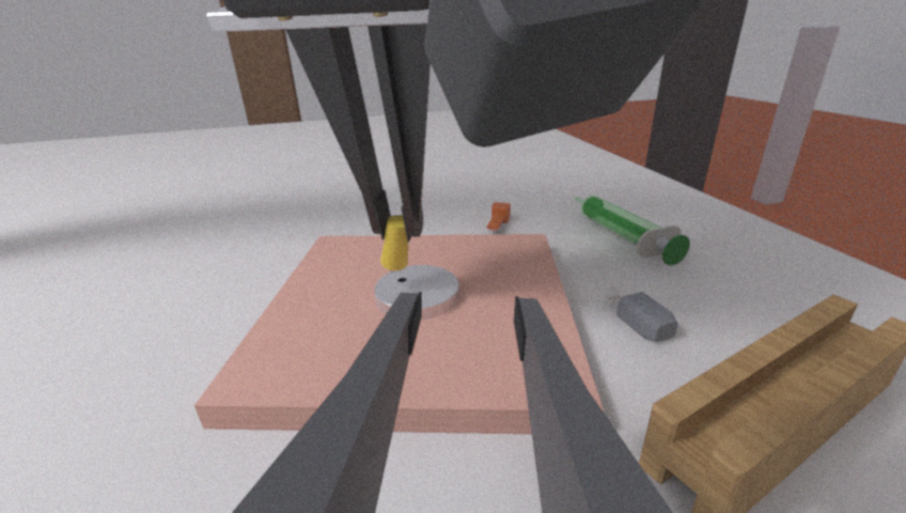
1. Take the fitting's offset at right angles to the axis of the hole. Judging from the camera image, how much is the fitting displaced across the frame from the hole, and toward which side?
4 mm toward the left

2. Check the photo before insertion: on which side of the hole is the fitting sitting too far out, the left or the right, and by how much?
The left, 4 mm

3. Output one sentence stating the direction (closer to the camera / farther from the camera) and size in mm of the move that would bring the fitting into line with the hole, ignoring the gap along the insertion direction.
Move it 9 mm farther from the camera.

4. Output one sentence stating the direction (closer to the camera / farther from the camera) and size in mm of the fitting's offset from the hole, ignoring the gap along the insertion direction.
The fitting is 9 mm closer to the camera.

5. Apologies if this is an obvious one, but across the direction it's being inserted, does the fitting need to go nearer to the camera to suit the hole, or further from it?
further

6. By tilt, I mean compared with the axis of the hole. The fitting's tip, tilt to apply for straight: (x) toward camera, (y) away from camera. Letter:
x

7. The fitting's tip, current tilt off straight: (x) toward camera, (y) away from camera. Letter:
y

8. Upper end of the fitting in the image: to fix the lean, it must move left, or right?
left
